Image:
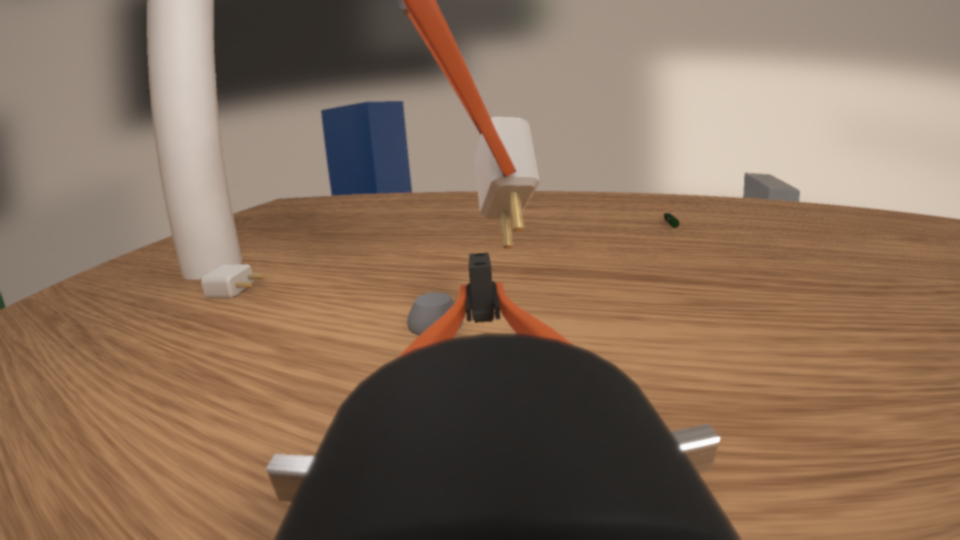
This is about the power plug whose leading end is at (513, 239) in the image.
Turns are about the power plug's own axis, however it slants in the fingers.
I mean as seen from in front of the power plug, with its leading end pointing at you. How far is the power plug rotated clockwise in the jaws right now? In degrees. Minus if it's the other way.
14.5
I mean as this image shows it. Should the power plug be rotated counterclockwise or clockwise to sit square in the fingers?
counterclockwise
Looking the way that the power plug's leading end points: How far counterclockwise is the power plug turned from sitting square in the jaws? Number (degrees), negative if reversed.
14.5
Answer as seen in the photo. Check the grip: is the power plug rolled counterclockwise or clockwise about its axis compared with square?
clockwise
